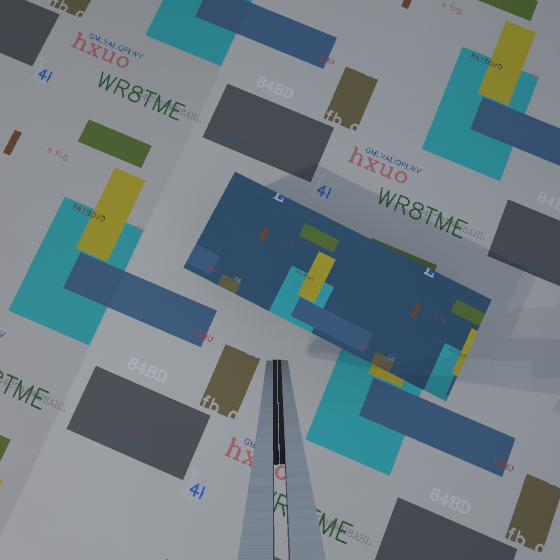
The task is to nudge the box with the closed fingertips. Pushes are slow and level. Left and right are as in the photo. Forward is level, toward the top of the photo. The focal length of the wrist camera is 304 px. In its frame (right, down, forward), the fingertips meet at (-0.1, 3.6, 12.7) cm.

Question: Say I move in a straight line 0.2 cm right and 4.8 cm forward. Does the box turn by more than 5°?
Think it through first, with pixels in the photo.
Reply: The push goes from (277, 365) to (280, 251).
In the photo, it goes mostly up.
The center of mass is at (331, 285).
The push's line passes left of the center of mass.
Pushing up, left of the center of mass, turns it clockwise.
Answer: Yes

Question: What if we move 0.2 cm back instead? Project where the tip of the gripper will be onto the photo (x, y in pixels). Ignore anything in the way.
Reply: (277, 370)
